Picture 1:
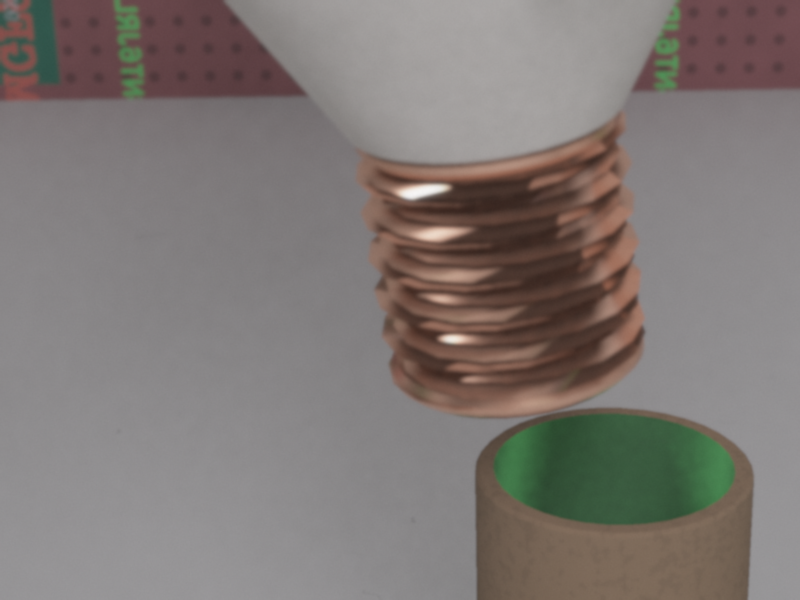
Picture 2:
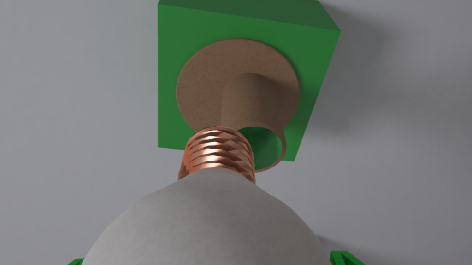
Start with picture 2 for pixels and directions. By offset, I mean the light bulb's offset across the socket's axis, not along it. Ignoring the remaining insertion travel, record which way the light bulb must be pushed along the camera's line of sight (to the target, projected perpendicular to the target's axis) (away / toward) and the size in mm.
Away, 18 mm
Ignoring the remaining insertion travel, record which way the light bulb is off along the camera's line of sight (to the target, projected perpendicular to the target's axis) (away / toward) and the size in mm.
Toward, 18 mm
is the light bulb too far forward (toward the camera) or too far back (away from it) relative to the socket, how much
too far forward, 18 mm
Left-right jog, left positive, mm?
-14 mm
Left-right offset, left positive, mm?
14 mm
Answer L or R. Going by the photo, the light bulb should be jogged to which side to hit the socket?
R
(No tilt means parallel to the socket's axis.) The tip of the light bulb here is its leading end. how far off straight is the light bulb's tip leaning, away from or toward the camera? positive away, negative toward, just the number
+7°
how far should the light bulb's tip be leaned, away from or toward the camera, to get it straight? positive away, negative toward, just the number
-7°
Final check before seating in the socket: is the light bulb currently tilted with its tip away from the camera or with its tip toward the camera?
It is tilted with its tip 7° away from the camera.
